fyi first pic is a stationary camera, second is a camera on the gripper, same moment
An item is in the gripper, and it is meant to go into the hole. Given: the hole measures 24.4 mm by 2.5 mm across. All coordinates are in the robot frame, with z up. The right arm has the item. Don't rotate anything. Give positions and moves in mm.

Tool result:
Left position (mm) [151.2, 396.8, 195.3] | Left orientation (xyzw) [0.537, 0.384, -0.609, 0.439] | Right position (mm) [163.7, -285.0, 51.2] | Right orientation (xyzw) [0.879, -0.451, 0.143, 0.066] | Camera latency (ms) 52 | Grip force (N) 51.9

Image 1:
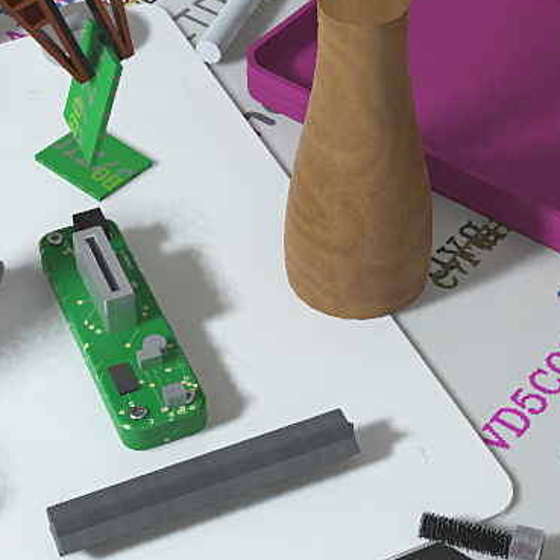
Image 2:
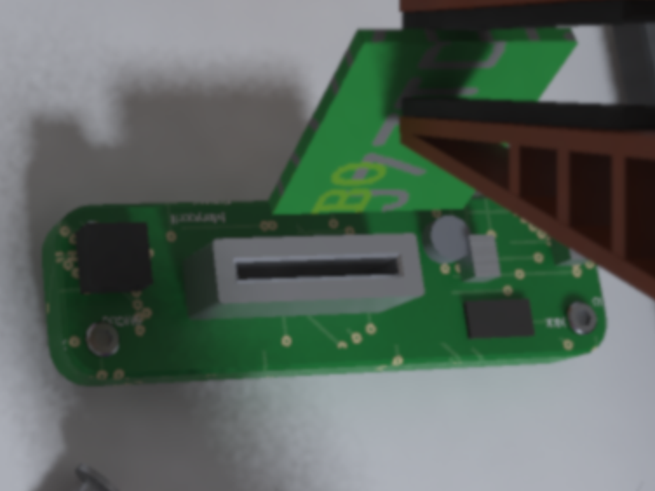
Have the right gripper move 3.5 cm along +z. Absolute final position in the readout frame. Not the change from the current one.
[163.7, -285.0, 86.2]

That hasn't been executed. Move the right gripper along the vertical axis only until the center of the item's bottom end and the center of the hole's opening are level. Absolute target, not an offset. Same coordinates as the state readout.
[163.7, -285.0, 12.8]
